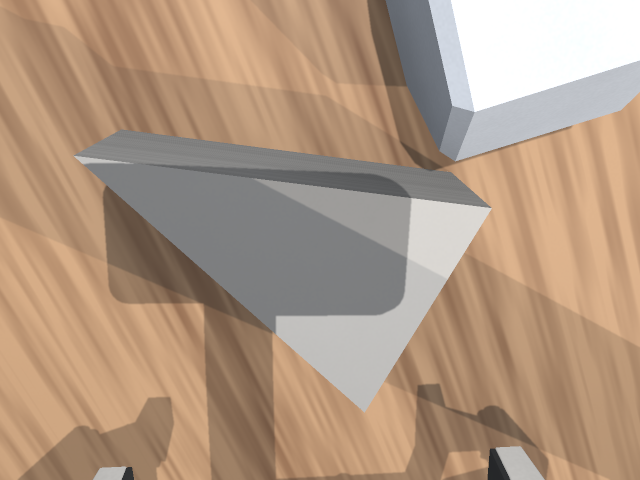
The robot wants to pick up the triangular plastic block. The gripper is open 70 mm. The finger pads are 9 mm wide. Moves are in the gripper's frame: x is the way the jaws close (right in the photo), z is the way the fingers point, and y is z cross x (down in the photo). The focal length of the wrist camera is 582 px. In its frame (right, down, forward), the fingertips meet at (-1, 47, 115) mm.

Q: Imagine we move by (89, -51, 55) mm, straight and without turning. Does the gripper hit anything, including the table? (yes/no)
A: yes

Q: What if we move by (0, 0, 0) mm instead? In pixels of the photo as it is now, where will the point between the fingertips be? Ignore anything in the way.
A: (311, 475)
